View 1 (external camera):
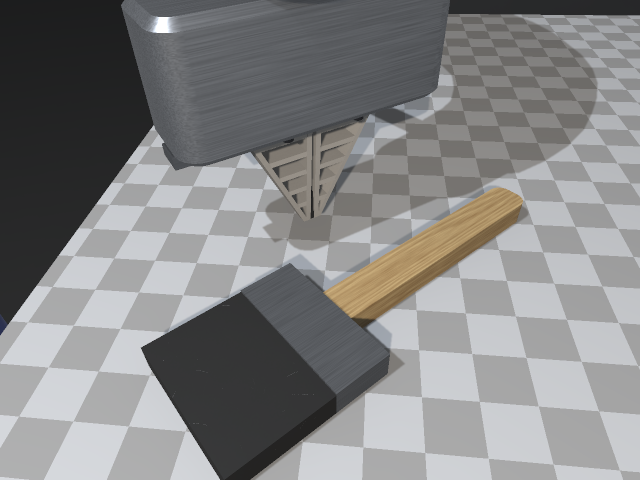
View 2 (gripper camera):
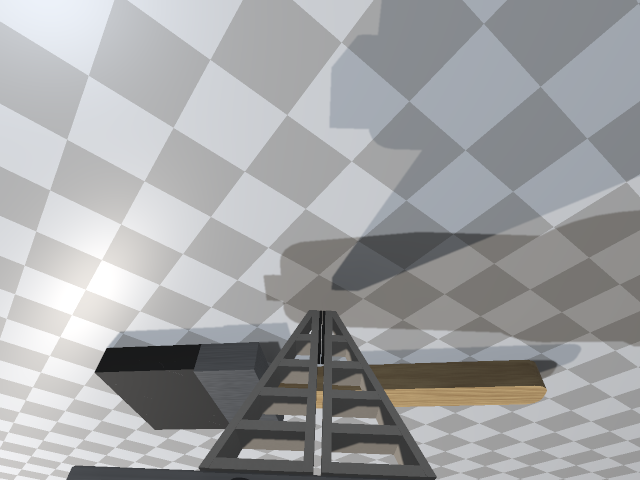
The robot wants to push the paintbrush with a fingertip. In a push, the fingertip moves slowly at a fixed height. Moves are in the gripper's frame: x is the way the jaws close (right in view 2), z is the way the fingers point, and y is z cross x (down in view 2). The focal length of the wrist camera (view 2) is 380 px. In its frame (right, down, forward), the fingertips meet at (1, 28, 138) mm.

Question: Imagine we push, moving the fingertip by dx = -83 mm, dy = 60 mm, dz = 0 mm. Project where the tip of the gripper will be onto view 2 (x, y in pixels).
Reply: (144, 385)

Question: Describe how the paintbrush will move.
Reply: It slides, and turns counterclockwise by about 10° (seen from above).

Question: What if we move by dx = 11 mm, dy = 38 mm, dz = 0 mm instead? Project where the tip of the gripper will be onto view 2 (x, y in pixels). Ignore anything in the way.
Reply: (345, 369)

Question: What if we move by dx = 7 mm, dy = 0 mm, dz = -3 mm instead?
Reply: (341, 323)
